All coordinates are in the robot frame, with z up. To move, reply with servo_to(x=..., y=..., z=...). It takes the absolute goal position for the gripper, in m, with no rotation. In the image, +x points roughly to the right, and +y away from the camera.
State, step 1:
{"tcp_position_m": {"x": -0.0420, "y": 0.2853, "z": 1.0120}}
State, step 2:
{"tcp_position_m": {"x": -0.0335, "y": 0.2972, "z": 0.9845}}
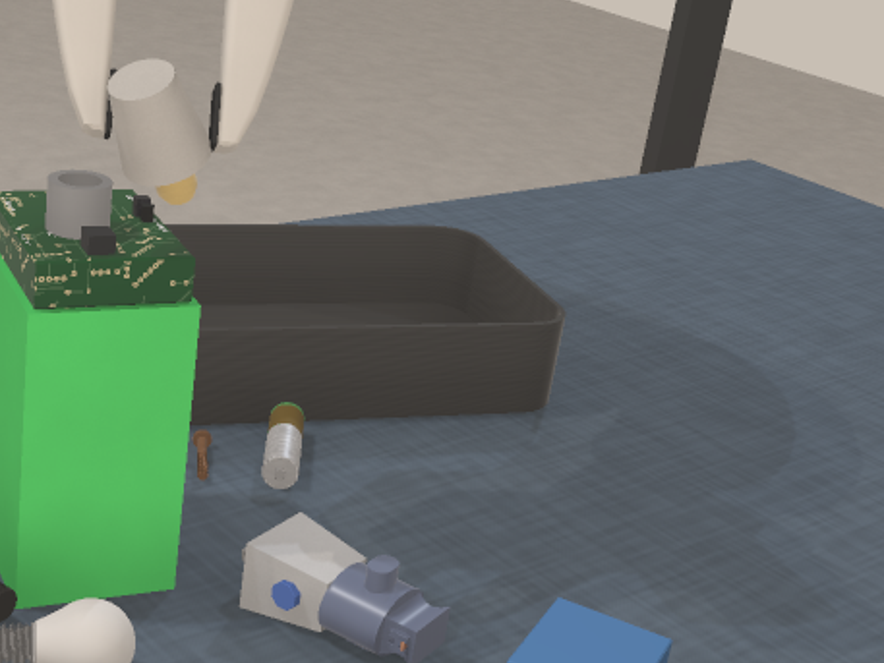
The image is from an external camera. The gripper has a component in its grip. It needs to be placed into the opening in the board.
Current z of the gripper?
0.9845 m

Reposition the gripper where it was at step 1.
servo_to(x=-0.0420, y=0.2853, z=1.0120)
